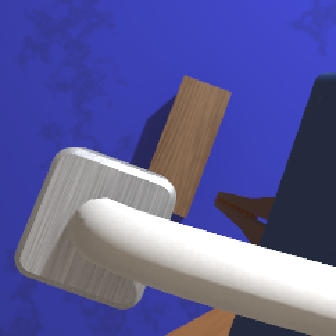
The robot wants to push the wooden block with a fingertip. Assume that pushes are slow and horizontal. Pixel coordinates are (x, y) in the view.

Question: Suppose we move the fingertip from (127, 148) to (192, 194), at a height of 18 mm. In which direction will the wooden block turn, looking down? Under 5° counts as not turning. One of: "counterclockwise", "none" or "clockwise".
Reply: counterclockwise
